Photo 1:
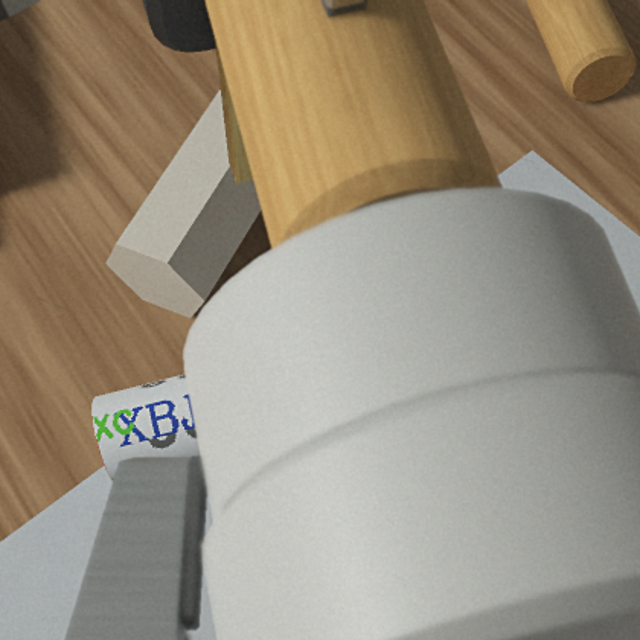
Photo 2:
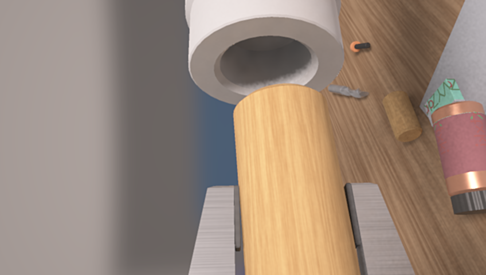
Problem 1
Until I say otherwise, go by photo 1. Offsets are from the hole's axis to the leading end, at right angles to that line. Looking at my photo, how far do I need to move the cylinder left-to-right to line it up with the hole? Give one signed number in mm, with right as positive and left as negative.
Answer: -1.9 mm
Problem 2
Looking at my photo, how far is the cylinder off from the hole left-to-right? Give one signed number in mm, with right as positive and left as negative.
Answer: +1.9 mm
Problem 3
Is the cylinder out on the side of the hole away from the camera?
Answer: Yes
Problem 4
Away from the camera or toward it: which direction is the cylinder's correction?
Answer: Toward the camera.
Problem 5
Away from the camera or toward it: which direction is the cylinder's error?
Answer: Away from the camera.
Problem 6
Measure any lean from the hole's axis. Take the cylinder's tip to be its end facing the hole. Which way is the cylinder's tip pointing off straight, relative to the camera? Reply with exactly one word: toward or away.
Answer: toward
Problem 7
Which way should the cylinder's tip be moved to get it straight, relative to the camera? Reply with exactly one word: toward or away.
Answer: away
